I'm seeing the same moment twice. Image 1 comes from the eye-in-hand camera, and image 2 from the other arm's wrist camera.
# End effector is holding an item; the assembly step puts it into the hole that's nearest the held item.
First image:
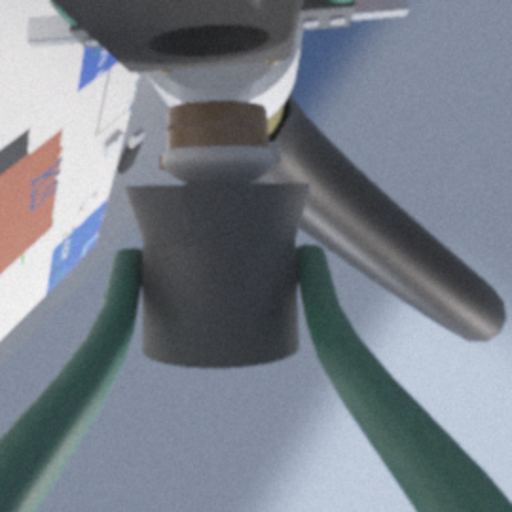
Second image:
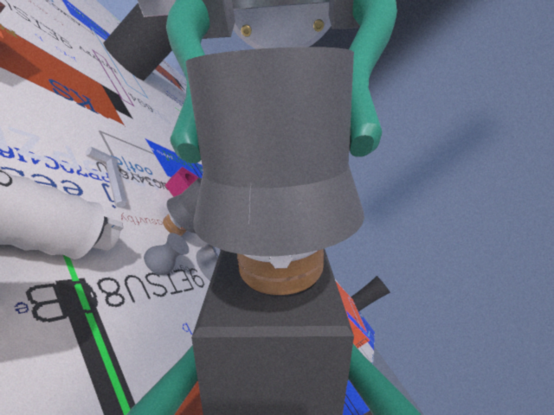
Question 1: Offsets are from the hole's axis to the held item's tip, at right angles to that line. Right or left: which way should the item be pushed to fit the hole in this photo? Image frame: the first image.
It should be pushed to the left.
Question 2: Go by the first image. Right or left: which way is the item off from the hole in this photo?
It's off to the right.
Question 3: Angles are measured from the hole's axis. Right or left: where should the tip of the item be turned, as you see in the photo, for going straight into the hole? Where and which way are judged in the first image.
left
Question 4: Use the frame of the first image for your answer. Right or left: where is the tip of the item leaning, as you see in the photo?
right
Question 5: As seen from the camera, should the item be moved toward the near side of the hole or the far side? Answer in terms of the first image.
near
